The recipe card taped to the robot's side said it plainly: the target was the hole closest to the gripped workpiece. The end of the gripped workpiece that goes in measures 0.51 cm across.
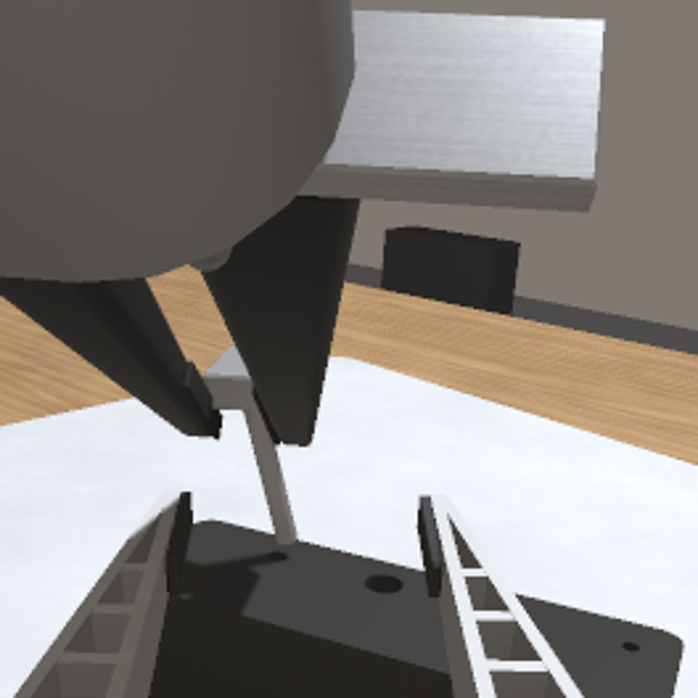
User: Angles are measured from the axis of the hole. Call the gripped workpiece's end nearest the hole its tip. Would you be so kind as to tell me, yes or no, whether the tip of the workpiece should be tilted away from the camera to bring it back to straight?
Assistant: No

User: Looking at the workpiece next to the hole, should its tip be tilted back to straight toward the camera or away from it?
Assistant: Its tip should be tilted back toward the camera.

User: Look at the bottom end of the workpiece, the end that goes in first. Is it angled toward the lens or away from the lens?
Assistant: away

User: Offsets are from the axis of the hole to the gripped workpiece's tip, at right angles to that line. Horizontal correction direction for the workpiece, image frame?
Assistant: left

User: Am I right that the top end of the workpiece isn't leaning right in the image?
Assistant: Yes
